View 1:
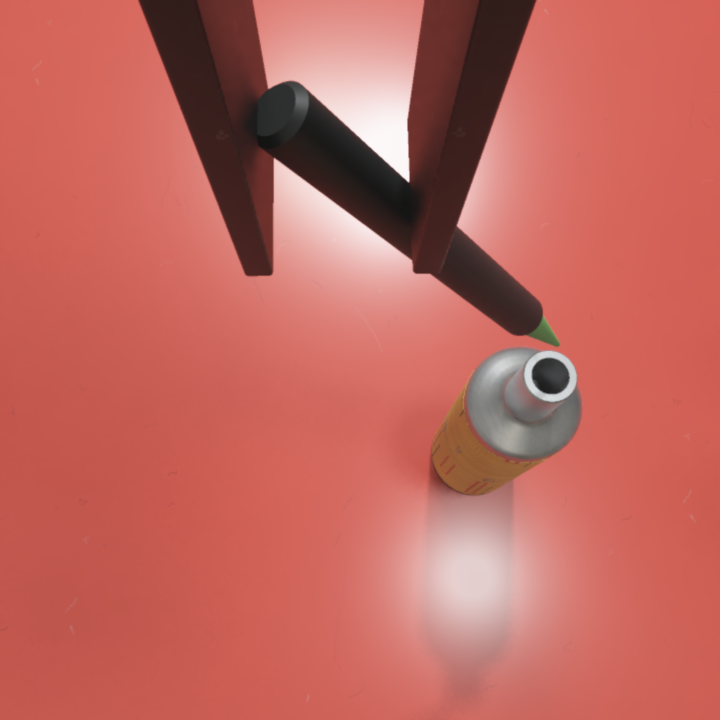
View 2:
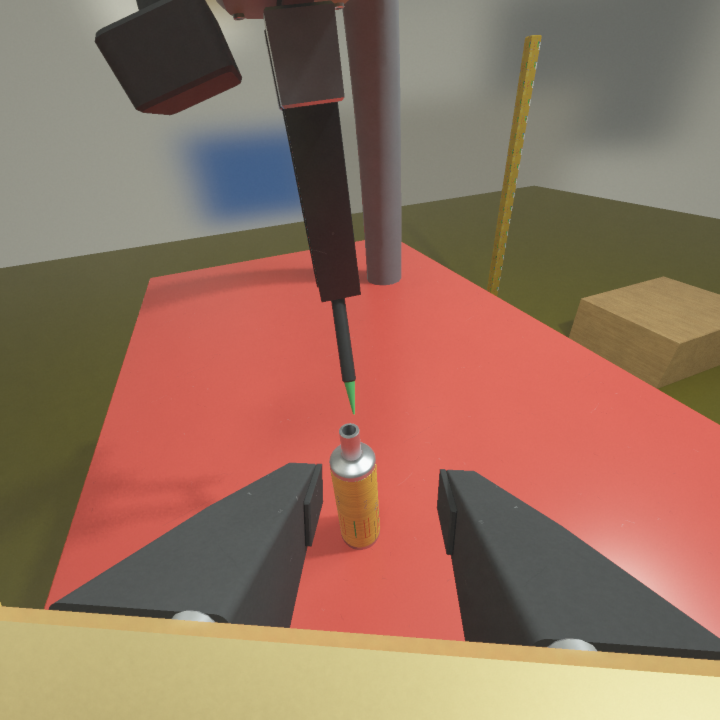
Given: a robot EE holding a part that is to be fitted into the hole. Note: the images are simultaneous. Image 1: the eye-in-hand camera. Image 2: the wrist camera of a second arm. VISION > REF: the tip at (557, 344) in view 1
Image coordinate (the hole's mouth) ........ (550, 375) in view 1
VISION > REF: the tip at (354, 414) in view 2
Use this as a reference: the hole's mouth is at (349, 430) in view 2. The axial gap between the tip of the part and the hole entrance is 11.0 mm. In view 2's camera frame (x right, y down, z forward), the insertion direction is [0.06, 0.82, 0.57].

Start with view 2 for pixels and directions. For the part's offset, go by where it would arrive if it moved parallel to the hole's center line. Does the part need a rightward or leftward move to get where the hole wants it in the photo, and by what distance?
Leftward, 4 mm
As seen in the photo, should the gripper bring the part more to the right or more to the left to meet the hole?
It should bring it more to the left.
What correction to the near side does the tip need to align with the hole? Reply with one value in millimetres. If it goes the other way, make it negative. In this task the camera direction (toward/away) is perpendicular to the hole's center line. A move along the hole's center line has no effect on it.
+1
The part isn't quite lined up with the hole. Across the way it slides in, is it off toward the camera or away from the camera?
away
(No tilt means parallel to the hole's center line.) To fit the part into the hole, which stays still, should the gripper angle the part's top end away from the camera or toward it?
Angle the top end 33 degrees toward the camera.
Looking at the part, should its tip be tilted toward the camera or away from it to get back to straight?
away
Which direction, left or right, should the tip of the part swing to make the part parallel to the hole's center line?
Left
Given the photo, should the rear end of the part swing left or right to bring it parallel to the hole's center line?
Right
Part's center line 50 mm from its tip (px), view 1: (455, 260)
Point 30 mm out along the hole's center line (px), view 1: (591, 335)
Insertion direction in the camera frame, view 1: [-0.01, 0.28, 0.96]
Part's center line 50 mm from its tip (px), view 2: (342, 330)
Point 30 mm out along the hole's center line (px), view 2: (344, 392)
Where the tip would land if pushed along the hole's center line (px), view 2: (355, 427)
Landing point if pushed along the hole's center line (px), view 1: (544, 358)
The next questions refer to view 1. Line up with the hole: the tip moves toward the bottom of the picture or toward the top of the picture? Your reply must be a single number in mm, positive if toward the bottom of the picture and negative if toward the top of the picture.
+4
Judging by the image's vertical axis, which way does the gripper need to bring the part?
Down
